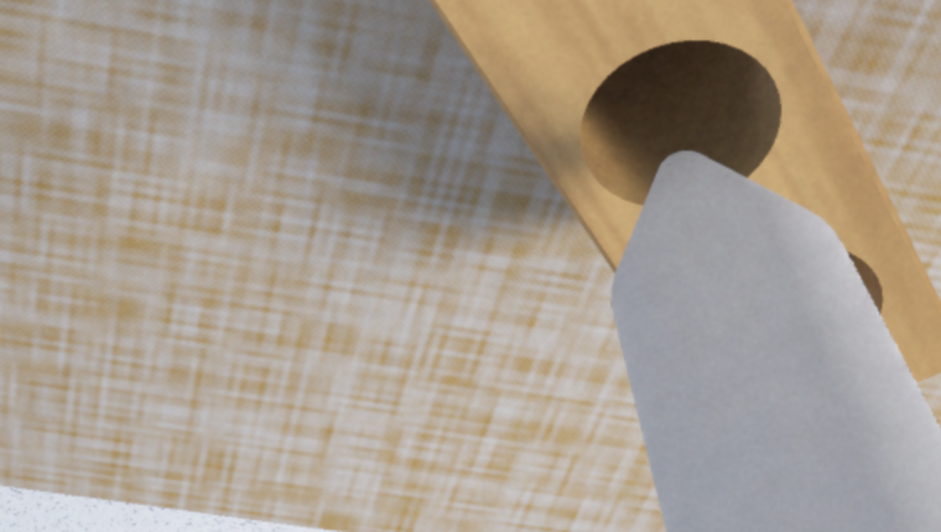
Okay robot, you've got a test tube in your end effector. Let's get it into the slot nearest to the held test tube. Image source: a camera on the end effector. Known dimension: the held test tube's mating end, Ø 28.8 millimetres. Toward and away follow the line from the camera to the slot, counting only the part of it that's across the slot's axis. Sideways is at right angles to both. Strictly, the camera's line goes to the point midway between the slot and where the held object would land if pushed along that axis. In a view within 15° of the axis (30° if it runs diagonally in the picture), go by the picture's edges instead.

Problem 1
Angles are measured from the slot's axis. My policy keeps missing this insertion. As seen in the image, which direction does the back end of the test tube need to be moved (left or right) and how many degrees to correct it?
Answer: Right, 1.6 degrees
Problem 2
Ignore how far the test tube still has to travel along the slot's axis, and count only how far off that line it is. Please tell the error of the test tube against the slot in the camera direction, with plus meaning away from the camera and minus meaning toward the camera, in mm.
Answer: +1.1 mm
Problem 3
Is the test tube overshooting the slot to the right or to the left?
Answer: left
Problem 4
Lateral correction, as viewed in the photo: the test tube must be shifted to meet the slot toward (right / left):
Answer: Right
